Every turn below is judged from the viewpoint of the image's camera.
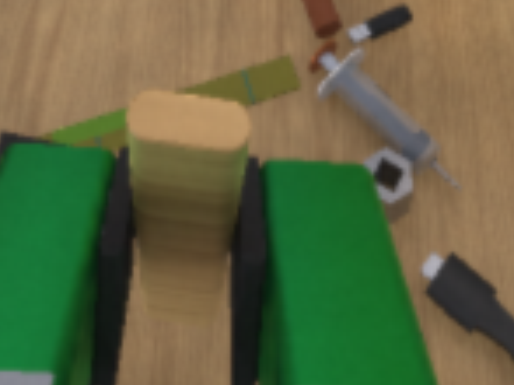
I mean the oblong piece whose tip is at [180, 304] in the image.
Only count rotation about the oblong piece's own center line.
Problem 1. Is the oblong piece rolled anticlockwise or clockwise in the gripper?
Clockwise
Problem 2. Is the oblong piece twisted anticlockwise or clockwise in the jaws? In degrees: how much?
5° clockwise
